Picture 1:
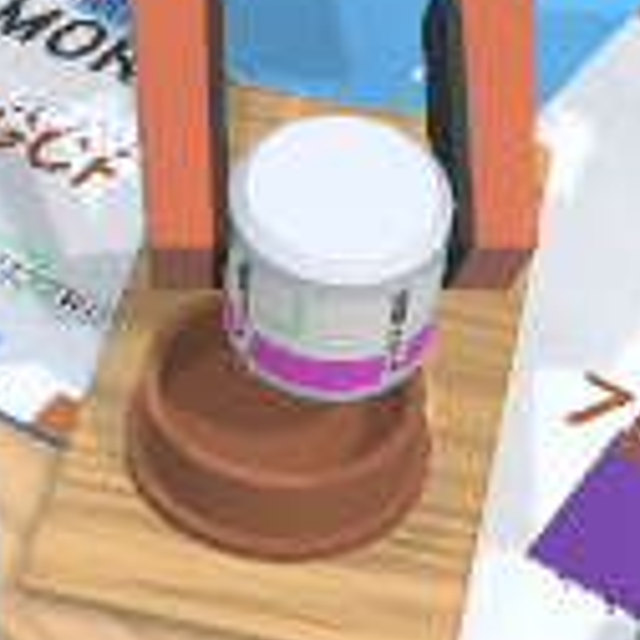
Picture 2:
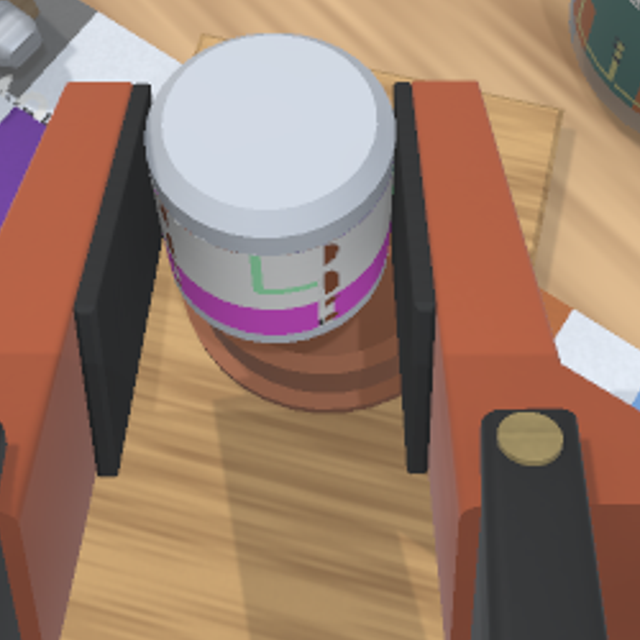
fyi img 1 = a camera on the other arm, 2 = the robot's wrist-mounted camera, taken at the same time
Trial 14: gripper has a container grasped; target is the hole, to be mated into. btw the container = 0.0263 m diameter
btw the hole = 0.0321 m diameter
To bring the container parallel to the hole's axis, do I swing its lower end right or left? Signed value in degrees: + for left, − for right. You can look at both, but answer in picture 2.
-4
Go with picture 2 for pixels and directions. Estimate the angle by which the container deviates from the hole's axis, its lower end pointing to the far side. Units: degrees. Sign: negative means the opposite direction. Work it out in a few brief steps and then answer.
If it were straight, the container would be seen about 20° from end-on
It's seen about 30° from end-on
Its top leans 30 - 20 = 10° to the far side, so its lower end points to the near side
=> -10
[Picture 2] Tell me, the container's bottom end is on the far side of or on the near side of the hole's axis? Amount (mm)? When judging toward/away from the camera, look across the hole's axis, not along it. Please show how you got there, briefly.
Picture 2: lower end at (279,250), hole at (326,231)
Picture 1: lower end at (327,324), hole at (283,380)
Let g be the gap along the axis, d the offset away from picture 2's camera, and s the offset to the right in picture 2
s ≈ -6.1 mm
In picture 2 it looks -1.5 mm out along the axis: 0.36 g + 0.93 d + 0.05 s = -1.5
In picture 1 it looks 7.9 mm out along the axis: 0.7 g - 0.68 d - 0.22 s = 7.9
Solving: g = 5.9 mm, d = -3.6 mm
=> Near side, 3.6 mm
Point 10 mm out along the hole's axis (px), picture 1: (290,325)
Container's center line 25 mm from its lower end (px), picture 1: (341,200)
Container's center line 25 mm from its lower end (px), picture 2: (270,132)
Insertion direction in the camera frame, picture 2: [0.02, 0.47, 0.88]
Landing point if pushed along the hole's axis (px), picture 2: (283,266)
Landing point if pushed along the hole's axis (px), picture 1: (323,356)
